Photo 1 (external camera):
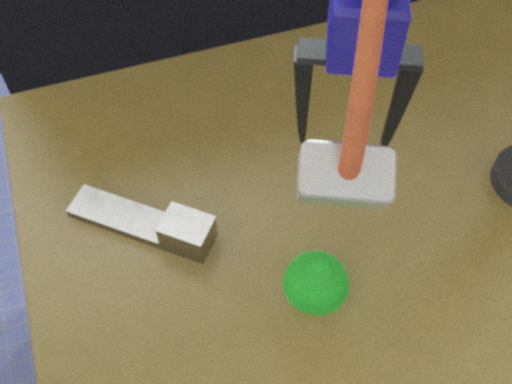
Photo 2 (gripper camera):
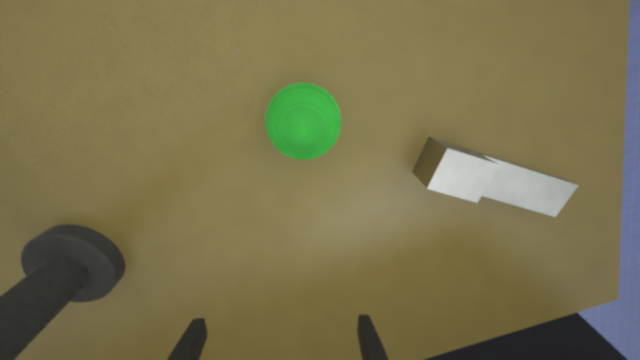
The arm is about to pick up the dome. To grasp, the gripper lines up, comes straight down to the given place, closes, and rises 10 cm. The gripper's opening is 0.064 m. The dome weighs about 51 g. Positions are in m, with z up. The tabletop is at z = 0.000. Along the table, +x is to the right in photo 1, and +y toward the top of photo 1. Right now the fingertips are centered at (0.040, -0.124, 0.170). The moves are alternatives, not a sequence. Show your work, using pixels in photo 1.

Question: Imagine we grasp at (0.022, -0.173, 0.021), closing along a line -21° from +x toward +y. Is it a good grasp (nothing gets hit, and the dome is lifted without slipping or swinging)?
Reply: Open fingertips: (281, 264) and (341, 284)
Their height above the table: 0.021 m
Way in: a finger hits the dome at (342, 282).
Answer: No.

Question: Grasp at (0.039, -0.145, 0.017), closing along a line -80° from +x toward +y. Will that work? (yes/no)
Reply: Open fingertips: (318, 225) and (334, 278)
Their height above the table: 0.017 m
Way in: a finger hits the dome at (331, 273).
Answer: no

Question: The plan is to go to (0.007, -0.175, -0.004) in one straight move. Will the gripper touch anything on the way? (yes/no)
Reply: Path of the gripper's tip: (342, 141) to (295, 287)
Height above the table: 0.170 m to -0.004 m
After 0.149 m, a finger hits the dome at (335, 269).
Answer: yes
